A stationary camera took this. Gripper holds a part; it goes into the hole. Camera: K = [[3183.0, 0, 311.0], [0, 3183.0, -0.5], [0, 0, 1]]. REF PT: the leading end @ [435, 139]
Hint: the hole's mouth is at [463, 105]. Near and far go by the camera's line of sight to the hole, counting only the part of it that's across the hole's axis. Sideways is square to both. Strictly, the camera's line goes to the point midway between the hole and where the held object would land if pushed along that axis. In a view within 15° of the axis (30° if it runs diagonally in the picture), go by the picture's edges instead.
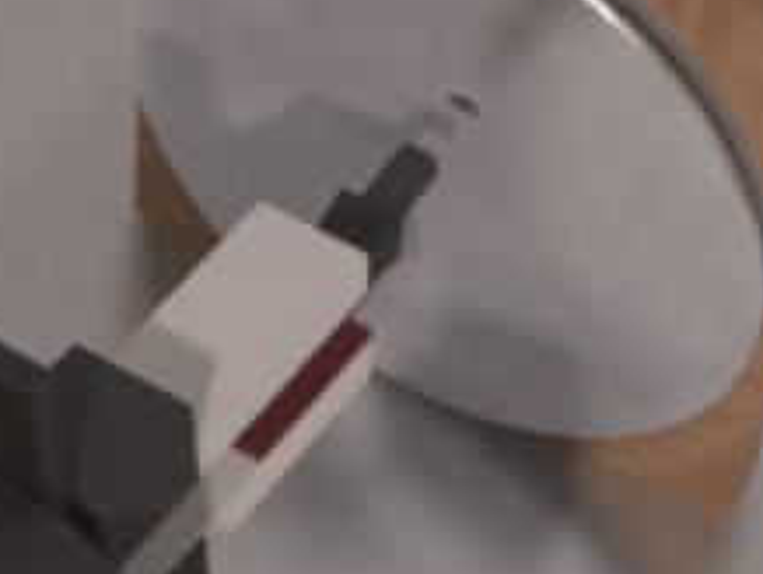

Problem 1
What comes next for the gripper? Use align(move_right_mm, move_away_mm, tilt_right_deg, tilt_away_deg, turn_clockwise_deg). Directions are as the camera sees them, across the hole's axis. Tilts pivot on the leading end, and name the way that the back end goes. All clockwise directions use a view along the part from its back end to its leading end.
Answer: align(0.1, 0.0, 0, 0, 0)
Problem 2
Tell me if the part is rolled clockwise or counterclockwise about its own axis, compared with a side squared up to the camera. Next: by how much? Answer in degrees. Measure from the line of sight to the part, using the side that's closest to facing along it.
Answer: Can't tell exactly from this view: somewhere between 11° clockwise and 31° counterclockwise. A closer look or another angle would help.
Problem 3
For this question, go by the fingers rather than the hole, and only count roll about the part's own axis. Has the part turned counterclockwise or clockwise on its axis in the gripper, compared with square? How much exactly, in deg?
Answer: Can't tell exactly from this view: somewhere between 16° clockwise and 27° counterclockwise. I'd look again from closer, or from another side.
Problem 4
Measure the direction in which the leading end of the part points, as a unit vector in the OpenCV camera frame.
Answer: [0.52, -0.61, 0.60]
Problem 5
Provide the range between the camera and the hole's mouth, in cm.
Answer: 60.5 cm
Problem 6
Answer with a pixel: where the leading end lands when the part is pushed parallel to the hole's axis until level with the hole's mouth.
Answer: [462, 105]
